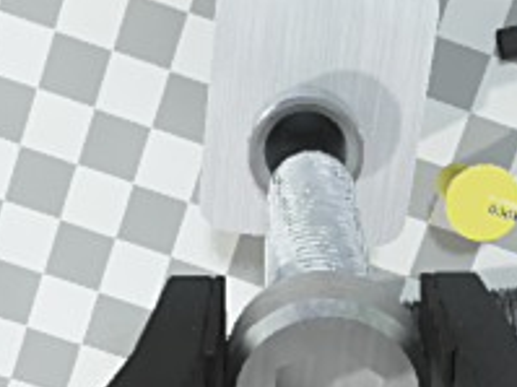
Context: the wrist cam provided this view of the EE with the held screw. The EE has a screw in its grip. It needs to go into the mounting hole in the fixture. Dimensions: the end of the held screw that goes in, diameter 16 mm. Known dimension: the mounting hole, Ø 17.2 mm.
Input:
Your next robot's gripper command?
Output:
It's lined up and straight, so slide it straight in.
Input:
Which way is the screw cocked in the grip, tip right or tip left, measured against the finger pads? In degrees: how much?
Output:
0°
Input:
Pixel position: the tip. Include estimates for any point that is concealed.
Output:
(311, 191)
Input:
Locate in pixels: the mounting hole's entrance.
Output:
(305, 154)
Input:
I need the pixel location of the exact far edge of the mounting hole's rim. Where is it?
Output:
(309, 194)
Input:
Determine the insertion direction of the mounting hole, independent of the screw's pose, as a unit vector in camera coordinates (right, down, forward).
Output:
[0.00, -0.38, 0.93]
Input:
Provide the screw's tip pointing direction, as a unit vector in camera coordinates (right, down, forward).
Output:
[0.01, -0.37, 0.93]
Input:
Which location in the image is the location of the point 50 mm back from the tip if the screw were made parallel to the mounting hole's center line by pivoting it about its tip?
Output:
(319, 293)
